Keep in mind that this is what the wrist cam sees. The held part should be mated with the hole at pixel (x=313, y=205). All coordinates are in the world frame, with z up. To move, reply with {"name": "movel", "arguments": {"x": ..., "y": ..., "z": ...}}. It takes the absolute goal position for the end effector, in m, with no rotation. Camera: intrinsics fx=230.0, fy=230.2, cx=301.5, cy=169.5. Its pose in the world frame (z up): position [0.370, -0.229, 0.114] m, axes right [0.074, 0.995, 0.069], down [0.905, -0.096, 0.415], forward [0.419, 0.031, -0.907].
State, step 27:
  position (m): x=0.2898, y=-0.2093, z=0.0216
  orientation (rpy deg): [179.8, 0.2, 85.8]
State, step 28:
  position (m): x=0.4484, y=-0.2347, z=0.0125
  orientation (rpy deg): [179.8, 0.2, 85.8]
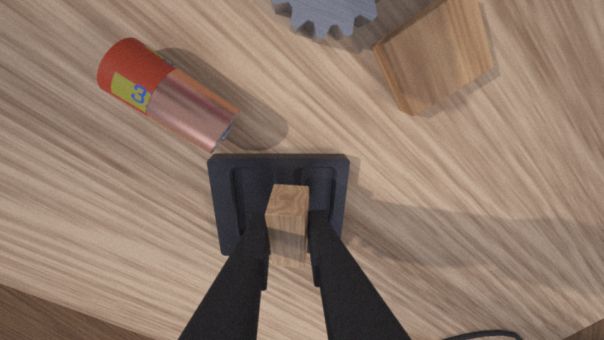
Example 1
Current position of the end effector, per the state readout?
x=0.4484, y=-0.2347, z=0.0125

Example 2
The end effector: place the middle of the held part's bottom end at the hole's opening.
{"name": "movel", "arguments": {"x": 0.4494, "y": -0.2219, "z": 0.0049}}

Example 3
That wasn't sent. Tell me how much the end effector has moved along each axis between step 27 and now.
x=0.1586, y=-0.0254, z=-0.0091
